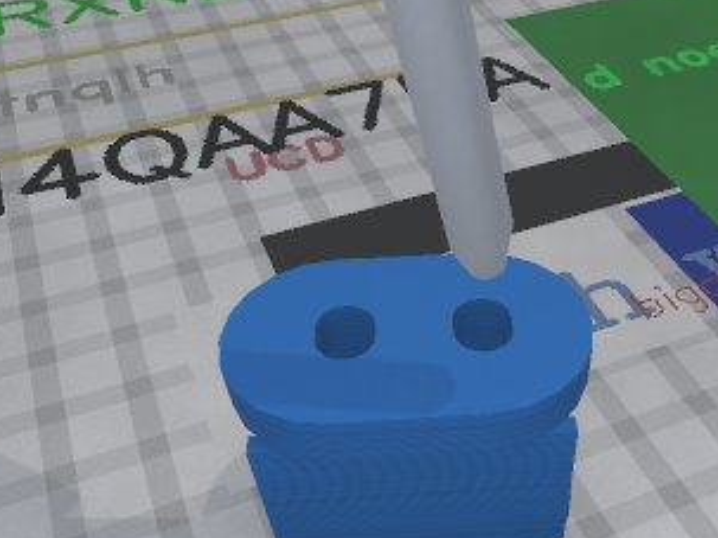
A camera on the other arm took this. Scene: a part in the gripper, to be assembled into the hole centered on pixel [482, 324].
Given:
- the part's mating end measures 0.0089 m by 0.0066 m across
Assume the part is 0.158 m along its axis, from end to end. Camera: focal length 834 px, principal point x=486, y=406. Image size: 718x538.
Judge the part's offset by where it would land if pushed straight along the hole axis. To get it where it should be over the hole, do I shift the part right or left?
left
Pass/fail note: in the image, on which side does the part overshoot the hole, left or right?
Right
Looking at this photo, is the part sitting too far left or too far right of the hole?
It's sitting too far right.
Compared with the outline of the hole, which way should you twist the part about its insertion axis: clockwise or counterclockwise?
Twist it counterclockwise.
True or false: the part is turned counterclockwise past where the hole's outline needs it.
False
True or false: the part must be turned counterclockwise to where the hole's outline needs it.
True
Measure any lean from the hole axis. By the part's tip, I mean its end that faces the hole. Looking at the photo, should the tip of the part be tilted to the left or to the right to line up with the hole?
To the left.
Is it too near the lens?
Yes
